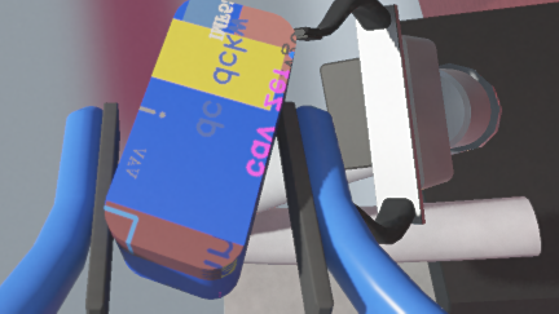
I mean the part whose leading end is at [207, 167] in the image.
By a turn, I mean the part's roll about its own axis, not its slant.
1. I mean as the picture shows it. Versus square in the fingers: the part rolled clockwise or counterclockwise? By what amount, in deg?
Clockwise, 19°
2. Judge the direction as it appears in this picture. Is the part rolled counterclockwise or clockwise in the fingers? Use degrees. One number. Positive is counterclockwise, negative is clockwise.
-19
